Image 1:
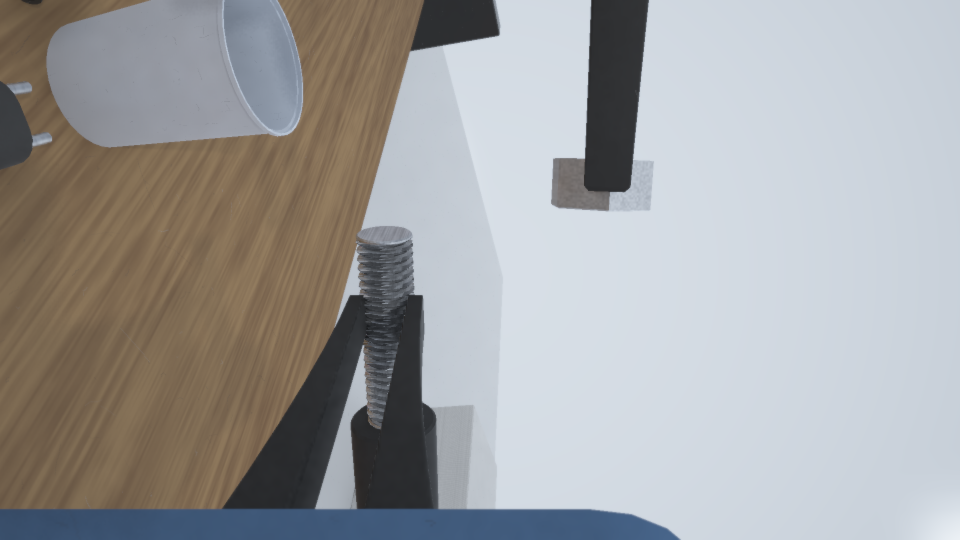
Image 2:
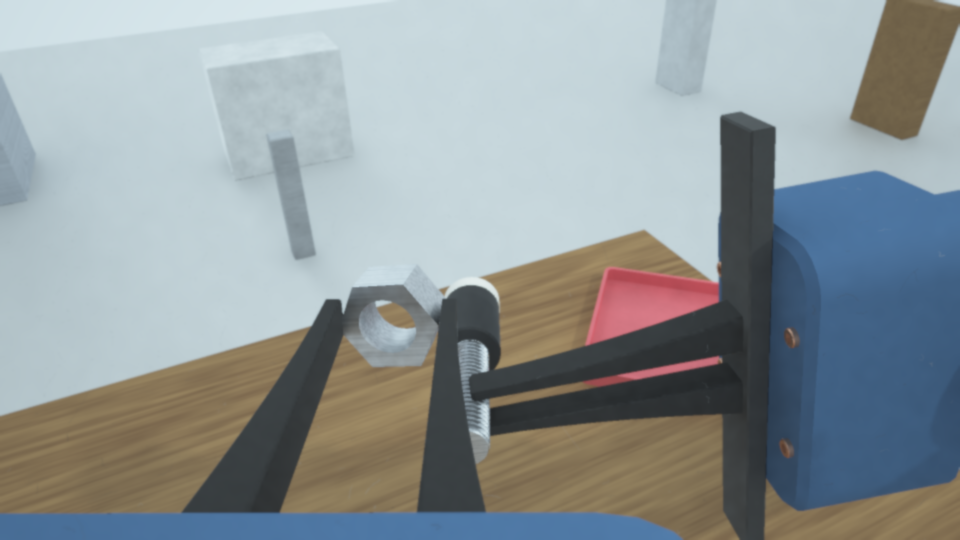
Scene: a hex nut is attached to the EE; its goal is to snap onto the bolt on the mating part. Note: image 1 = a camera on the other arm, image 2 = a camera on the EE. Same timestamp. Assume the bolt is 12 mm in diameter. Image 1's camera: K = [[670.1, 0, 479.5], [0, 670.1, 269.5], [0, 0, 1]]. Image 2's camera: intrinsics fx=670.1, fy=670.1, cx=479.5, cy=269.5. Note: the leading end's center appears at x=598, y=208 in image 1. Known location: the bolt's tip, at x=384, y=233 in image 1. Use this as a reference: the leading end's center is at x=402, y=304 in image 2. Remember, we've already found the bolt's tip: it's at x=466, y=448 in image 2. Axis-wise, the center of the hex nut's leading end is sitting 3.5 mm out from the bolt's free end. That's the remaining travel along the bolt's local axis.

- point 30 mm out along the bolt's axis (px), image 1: x=376, y=82
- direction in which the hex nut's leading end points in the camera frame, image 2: [0.20, -0.42, 0.89]
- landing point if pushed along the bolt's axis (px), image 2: x=403, y=296
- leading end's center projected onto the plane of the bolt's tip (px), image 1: x=597, y=224
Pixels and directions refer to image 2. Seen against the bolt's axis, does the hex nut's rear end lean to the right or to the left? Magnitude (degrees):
left, 11.3°
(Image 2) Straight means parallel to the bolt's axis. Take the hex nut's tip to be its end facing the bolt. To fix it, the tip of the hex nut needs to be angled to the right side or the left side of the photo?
It needs to be angled to the left side.
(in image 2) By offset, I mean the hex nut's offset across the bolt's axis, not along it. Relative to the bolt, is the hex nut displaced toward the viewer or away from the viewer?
Toward the viewer
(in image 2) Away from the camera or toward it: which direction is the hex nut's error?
Toward the camera.
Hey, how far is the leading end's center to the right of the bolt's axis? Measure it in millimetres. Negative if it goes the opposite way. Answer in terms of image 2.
-18.9
